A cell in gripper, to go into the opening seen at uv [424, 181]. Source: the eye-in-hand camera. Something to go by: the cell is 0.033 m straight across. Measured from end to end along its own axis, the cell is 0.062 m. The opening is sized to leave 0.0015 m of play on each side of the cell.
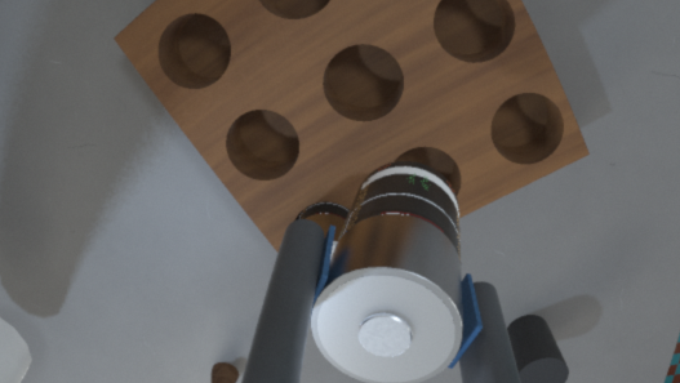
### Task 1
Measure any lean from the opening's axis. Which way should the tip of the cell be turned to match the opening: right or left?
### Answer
Left
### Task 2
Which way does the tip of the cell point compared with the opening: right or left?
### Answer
Right
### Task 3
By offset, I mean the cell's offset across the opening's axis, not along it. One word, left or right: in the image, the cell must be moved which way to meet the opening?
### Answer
right
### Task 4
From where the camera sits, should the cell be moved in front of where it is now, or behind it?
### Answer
behind
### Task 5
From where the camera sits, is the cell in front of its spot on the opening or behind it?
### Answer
in front
